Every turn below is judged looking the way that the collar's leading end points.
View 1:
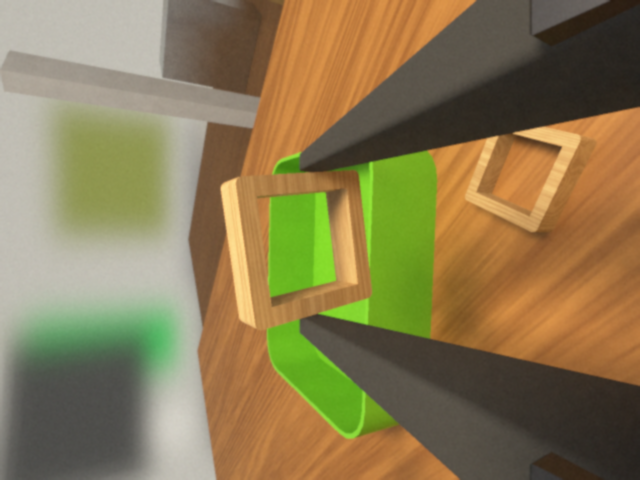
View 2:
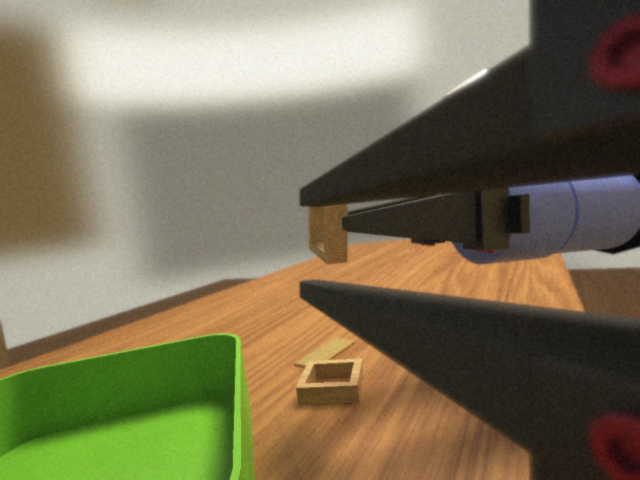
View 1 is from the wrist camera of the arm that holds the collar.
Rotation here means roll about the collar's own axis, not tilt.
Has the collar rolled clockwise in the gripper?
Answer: no
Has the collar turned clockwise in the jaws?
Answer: no
